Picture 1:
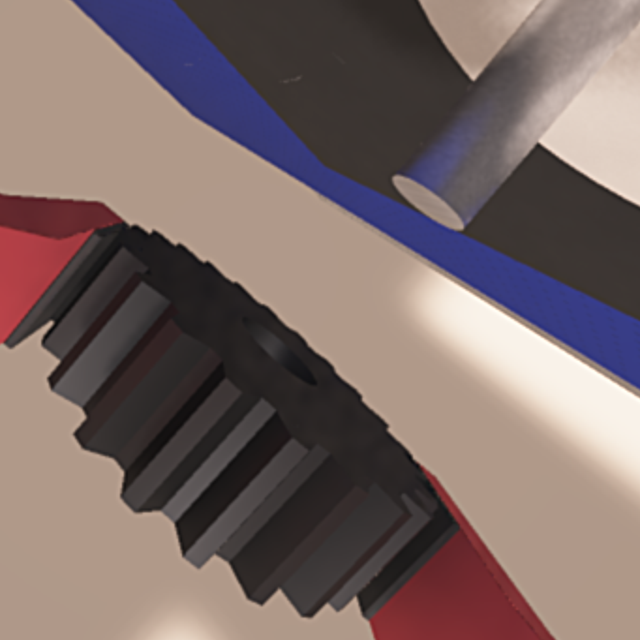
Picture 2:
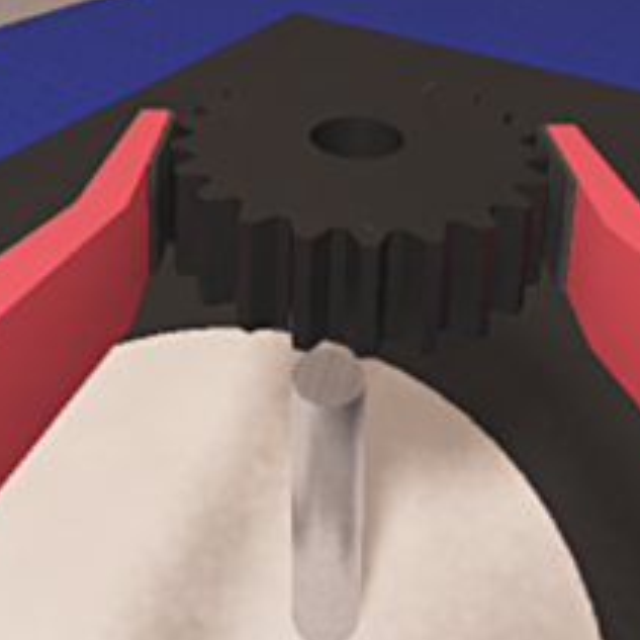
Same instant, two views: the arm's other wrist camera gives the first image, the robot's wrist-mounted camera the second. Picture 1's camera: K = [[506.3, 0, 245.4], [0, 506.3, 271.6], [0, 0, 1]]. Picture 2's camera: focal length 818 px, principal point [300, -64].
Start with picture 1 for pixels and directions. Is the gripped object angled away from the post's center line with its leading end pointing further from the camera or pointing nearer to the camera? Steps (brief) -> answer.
If it were straight, the gripped object would be seen about 99° from end-on
It's seen about 100° from end-on
Its back end leans 100 - 99 = 1° further from the camera, so its leading end points nearer to the camera
Answer: nearer

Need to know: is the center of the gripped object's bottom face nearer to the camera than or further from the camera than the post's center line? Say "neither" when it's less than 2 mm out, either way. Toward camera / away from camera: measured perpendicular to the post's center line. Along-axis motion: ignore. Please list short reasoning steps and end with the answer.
Picture 1: leading end at [279, 350], post at [427, 203]
Picture 2: leading end at [353, 229], post at [328, 376]
Let g be the gap along the axis, d the offset away from picture 1's camera, and s the offset to the right in picture 1
s ≈ -2.5 mm
In picture 1 it looks 28.3 mm out along the axis: 0.97 g + 0.24 d = 28.3
In picture 2 it looks 20.1 mm out along the axis: 0.74 g + 0.65 d - 0.2 s = 20.1
Solving: g = 30.2 mm, d = -4.3 mm
Answer: nearer

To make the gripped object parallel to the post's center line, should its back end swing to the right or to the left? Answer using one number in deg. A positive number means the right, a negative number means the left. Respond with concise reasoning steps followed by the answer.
Leading end at [279, 350]
10 mm back along its center line: [234, 400]
If it were straight, that would be at [235, 402]
The difference has a component of 2.0 px to the left
At about 6.93 px/mm, that's 2.0 / 6.93 = 0.3 mm
Its back end leans asin(0.3 / 10) = 2° that way, so its leading end points to the right
Answer: 2

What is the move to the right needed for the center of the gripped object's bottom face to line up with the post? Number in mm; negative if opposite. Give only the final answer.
2.5

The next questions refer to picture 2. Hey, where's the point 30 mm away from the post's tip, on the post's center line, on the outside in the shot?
[330, 218]

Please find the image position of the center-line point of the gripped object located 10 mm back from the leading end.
[355, 170]

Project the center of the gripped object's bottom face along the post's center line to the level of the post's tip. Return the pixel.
[349, 391]

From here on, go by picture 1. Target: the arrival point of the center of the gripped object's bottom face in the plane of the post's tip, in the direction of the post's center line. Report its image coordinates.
[417, 187]

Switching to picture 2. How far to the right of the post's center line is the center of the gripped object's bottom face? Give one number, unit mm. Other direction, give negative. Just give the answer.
3.6

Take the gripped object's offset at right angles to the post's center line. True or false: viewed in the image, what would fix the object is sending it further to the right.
False

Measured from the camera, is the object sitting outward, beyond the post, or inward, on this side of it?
Inward

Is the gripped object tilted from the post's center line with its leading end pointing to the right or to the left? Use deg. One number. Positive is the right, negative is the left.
-1

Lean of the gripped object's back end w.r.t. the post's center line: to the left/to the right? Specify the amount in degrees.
1° right
